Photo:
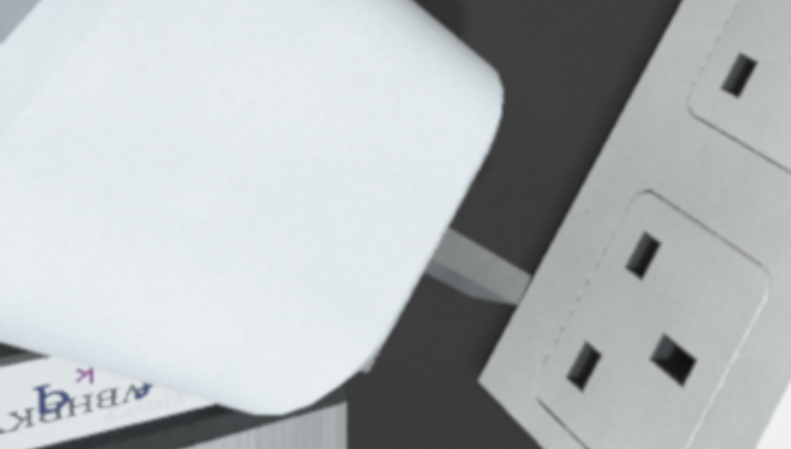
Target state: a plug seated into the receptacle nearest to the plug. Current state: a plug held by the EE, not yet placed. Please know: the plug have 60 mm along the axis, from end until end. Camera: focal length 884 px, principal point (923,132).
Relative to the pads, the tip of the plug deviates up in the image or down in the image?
Down

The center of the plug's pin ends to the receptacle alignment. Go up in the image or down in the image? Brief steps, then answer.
Tip at (463,281), receptacle at (645,337)
Gap along the axis ≈ 37.4 mm
Pushed straight in, it lands at (655,308)
Its miss has a component of 30.1 px up in the image
Scale that way ≈ 6.0 px/mm
Offset = 30.1 / 6.0 = 5.0 mm
=> Down

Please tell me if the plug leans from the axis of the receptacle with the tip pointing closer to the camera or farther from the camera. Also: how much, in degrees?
7° farther

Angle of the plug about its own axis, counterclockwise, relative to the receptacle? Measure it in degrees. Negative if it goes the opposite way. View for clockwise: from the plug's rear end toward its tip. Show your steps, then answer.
Across its tip, its midline runs from (410,383) to (510,189)
Matched to the receptacle, that would run from (386,368) to (535,199)
So it's rolled about 22° counterclockwise
=> 22

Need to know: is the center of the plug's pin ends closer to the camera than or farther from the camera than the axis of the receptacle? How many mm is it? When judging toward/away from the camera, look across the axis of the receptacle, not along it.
0.9 mm closer

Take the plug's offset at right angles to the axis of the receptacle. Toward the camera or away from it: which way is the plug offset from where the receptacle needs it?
Toward
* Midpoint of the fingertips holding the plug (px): (335,132)
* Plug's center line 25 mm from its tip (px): (306,197)
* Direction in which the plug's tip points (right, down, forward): [0.29, 0.51, 0.81]
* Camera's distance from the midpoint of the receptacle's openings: 16.3 cm
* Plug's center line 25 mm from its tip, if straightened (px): (265,252)
